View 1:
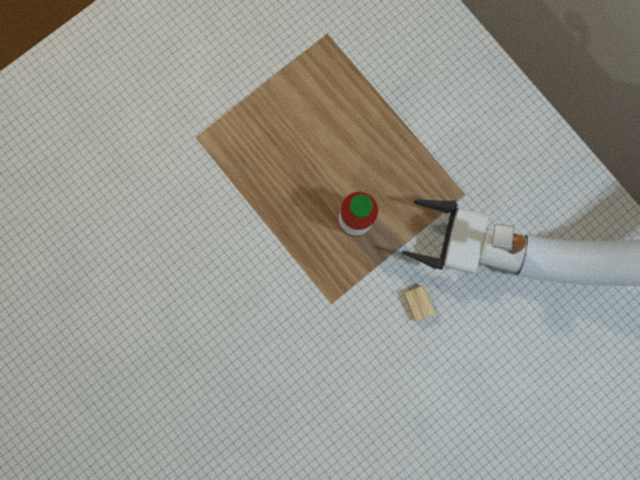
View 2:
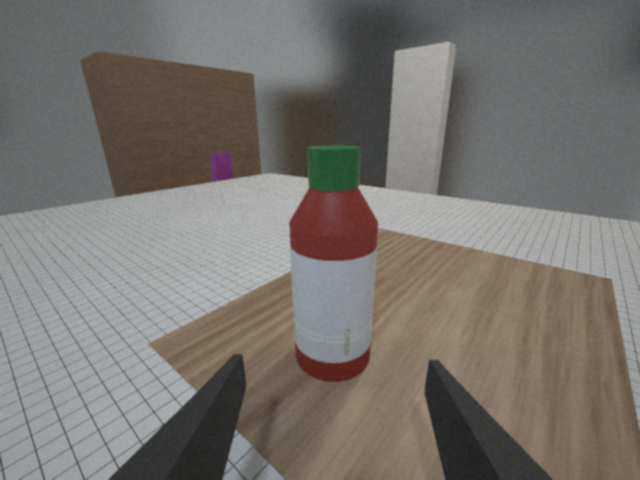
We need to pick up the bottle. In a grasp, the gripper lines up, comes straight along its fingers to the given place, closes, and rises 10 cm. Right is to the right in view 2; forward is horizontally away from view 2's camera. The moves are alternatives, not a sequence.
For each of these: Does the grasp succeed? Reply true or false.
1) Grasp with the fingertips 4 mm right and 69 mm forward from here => true
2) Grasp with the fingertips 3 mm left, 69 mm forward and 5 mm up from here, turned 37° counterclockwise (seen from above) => true
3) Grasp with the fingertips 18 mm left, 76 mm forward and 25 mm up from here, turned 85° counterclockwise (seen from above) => true
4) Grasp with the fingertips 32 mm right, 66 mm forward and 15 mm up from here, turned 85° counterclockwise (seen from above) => false
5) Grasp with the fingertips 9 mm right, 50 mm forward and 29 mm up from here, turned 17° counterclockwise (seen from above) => false
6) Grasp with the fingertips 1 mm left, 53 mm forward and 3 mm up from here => false
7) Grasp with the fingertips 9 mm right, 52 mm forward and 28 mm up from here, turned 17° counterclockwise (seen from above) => false
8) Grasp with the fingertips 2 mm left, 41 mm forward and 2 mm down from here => false
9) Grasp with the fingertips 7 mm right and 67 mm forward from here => true
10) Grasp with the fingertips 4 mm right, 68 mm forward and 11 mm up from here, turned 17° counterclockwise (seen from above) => true
